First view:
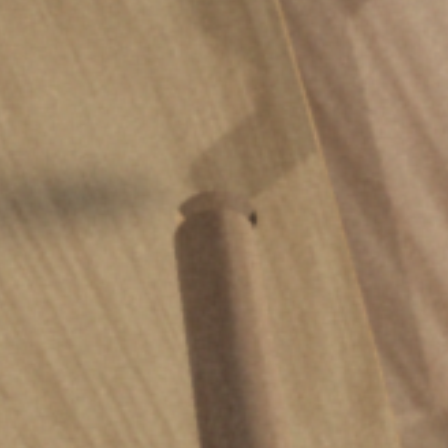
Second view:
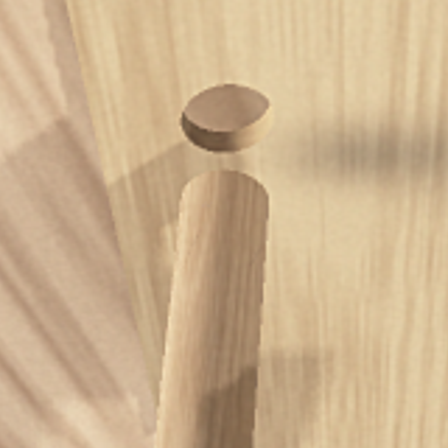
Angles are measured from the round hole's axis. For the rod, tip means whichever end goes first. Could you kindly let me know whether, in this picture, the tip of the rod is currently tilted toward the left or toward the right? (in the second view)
The tip is tilted toward the right.

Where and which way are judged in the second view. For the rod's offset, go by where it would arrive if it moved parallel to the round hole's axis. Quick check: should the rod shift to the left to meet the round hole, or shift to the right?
It should shift to the right.

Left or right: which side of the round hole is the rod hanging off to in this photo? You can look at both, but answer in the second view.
left

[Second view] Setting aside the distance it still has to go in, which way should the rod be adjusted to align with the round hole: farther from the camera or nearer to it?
Nearer

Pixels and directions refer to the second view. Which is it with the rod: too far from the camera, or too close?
Too far from the camera, 4 mm.

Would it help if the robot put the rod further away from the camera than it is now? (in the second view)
No

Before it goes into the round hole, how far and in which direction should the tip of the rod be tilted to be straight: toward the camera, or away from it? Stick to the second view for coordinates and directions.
2° toward the camera

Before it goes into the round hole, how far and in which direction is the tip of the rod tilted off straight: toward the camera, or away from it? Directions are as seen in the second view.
2° away from the camera
